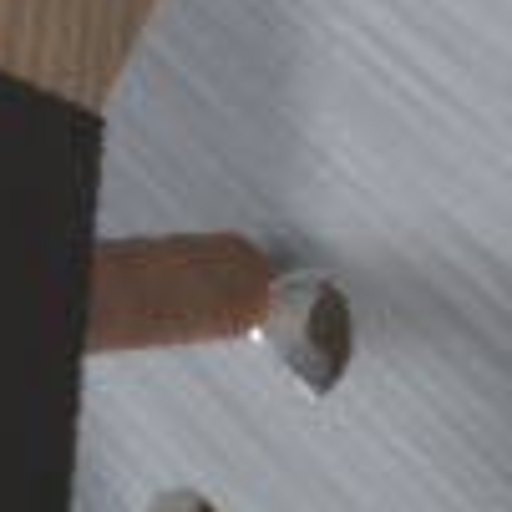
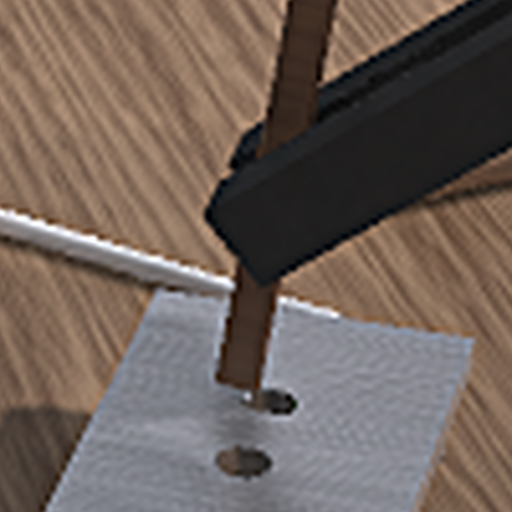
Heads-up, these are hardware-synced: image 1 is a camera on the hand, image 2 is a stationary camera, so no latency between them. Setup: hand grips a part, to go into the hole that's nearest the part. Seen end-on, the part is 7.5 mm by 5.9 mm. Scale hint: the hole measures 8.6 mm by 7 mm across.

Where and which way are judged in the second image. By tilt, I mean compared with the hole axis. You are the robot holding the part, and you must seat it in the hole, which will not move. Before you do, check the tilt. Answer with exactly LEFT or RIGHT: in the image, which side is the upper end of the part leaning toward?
RIGHT

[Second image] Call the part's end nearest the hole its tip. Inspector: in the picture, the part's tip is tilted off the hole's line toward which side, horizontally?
Left

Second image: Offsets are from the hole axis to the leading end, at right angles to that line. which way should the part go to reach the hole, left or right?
right

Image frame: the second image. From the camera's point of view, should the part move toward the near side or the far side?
Toward the near side.

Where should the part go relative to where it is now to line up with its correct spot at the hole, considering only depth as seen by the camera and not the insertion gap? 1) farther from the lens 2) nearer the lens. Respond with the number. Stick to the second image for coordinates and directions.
2
